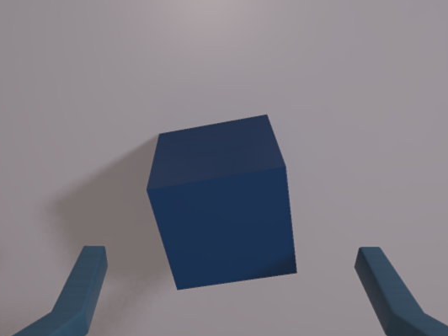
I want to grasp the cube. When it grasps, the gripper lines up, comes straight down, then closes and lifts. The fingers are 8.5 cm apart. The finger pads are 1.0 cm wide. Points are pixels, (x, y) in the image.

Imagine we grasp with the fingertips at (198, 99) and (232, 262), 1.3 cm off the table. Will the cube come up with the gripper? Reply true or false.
true
